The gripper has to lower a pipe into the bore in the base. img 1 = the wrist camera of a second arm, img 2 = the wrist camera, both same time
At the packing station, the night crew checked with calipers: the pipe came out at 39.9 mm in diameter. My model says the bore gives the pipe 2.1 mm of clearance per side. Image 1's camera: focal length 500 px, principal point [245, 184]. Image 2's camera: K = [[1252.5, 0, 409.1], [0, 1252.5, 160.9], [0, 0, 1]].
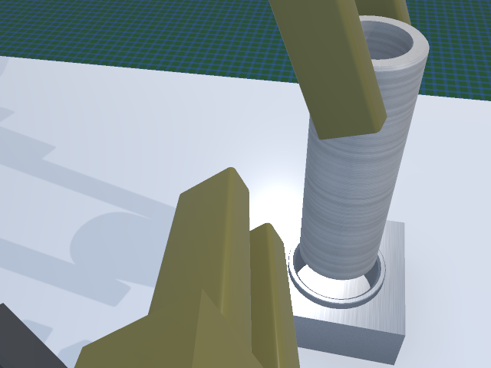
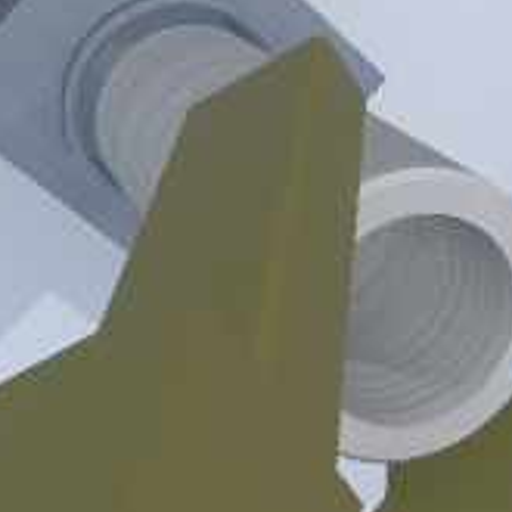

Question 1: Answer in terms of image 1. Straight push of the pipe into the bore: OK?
Yes. It's lined up and straight, so push it straight in.
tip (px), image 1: [337, 248]
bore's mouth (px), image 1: [336, 262]
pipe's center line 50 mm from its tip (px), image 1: [349, 178]
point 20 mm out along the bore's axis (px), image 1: [340, 237]
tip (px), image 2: [191, 119]
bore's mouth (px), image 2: [184, 110]
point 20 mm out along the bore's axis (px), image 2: [208, 131]
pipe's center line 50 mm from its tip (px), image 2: [260, 181]
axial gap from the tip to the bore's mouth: 10.3 mm
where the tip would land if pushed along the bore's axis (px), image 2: [180, 108]
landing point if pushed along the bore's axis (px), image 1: [335, 260]
